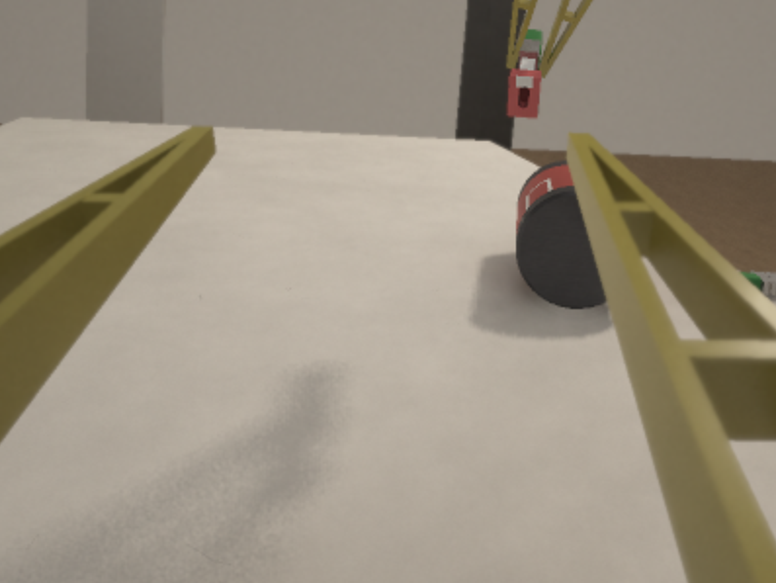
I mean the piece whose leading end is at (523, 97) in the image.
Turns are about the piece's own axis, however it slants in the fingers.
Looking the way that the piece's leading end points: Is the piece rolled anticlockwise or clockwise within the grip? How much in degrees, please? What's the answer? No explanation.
clockwise, 13°
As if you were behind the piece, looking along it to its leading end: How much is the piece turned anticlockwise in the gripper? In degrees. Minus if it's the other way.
-13
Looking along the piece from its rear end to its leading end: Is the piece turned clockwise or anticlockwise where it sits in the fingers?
clockwise
